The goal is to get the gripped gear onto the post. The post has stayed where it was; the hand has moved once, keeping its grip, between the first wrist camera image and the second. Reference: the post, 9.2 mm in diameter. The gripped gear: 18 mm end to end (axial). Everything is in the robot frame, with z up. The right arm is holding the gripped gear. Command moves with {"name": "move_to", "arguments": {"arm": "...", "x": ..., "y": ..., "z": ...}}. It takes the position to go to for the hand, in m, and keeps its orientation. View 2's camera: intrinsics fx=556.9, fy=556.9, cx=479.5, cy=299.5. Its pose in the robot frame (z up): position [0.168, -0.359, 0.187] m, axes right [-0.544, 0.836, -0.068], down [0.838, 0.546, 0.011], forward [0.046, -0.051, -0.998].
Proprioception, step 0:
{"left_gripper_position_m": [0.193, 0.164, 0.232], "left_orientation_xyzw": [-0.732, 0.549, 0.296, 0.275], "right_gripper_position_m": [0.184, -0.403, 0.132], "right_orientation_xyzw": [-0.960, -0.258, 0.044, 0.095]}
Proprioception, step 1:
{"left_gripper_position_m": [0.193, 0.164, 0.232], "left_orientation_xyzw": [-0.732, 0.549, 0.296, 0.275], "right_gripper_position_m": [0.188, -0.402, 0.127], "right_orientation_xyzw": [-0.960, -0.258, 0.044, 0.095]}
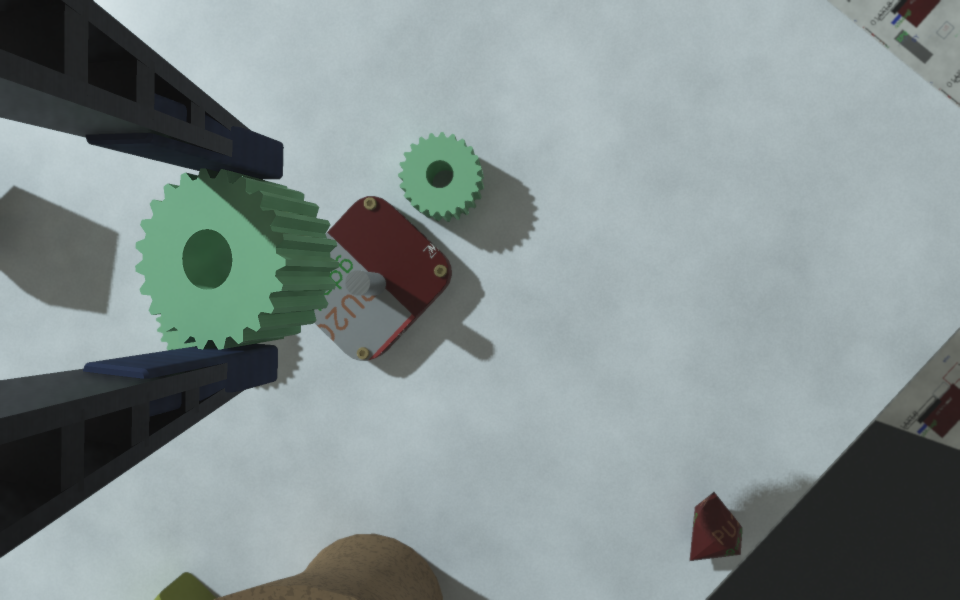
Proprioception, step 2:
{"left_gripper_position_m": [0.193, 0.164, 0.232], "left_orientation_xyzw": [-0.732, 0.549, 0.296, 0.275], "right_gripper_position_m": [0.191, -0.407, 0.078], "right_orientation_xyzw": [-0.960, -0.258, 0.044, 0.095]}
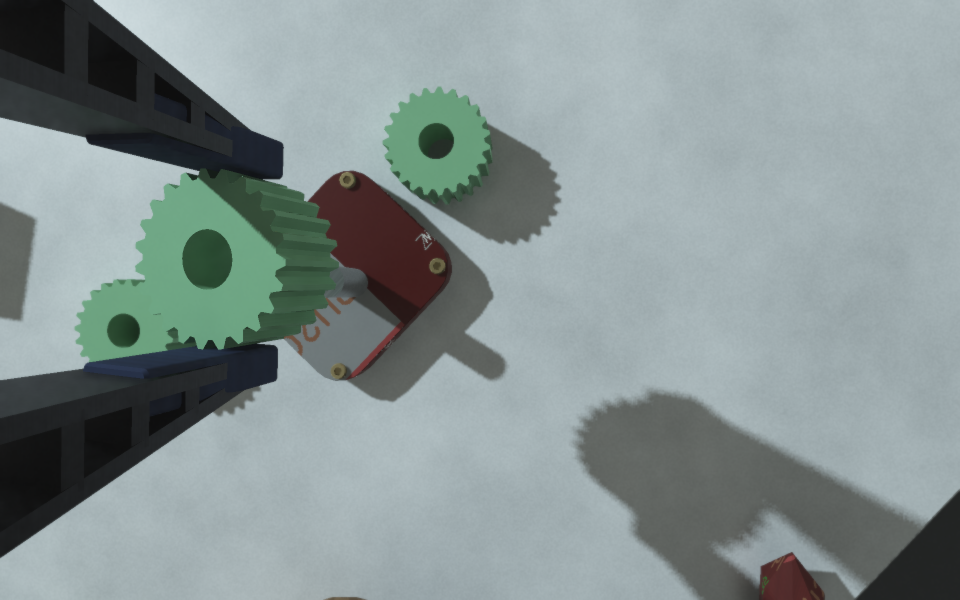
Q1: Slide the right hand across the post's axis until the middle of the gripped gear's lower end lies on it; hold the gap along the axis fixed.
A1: {"name": "move_to", "arguments": {"arm": "right", "x": 0.194, "y": -0.405, "z": 0.078}}
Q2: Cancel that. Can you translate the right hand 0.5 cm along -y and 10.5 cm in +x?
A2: {"name": "move_to", "arguments": {"arm": "right", "x": 0.296, "y": -0.412, "z": 0.078}}
